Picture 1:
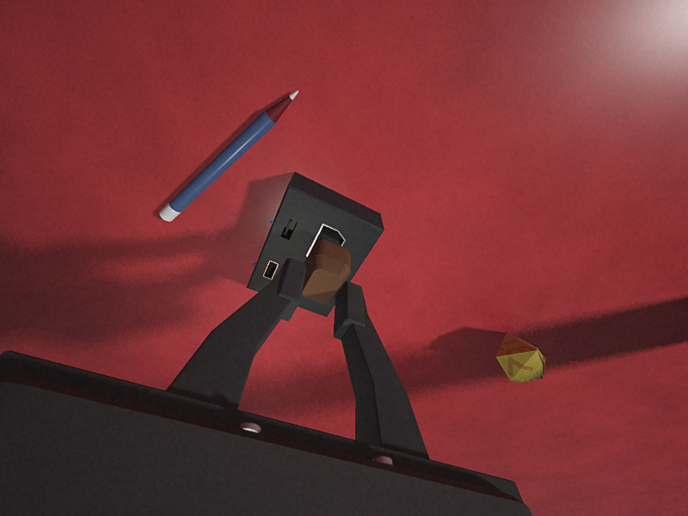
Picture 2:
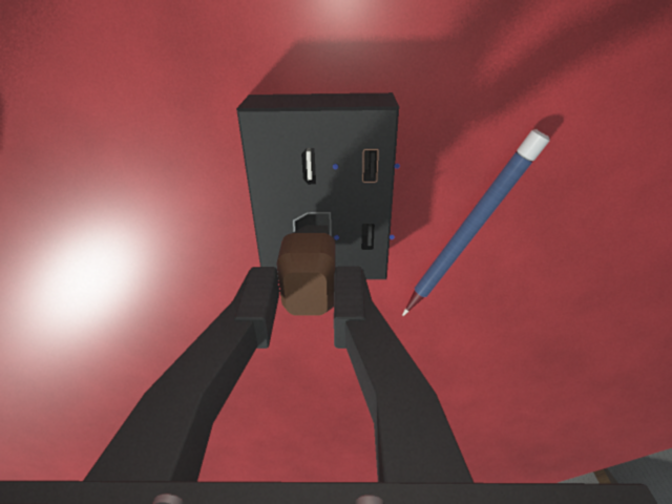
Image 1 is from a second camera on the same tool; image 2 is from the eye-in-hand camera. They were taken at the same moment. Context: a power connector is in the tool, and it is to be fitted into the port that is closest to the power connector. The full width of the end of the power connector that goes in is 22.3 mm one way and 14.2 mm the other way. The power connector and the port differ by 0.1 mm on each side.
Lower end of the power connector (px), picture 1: (325, 254)
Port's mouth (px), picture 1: (326, 245)
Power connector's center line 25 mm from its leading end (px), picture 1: (322, 282)
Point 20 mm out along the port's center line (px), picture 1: (324, 265)
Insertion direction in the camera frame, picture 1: [0.01, -0.56, 0.83]
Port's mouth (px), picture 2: (312, 237)
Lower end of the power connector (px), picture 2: (311, 249)
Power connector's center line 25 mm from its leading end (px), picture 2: (306, 288)
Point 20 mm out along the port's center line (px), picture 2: (309, 265)
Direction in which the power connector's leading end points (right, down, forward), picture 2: [0.01, -0.56, 0.83]
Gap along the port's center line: 9.1 mm
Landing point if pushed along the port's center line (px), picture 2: (312, 237)
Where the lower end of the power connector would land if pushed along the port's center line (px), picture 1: (326, 246)

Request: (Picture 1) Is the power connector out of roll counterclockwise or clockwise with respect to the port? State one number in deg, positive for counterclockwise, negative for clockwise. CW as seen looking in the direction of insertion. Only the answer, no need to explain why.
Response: 0

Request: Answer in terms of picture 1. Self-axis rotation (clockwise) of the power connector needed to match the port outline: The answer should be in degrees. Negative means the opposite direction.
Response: 0

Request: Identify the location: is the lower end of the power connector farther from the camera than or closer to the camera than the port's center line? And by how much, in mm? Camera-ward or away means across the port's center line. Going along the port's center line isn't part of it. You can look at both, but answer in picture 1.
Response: 0.0 mm
